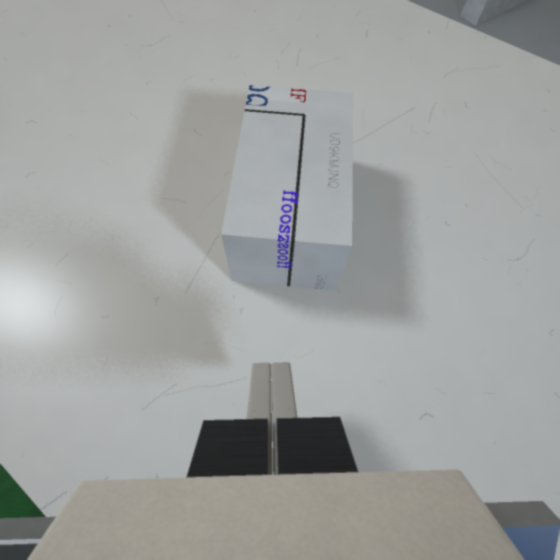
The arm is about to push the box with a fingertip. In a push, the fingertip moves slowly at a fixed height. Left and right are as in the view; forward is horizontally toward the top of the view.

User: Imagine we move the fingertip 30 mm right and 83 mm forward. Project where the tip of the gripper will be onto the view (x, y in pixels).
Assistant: (335, 210)

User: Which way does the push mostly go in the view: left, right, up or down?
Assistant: up

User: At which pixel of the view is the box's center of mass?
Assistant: (292, 187)

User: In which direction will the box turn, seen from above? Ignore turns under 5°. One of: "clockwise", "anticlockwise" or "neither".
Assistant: anticlockwise
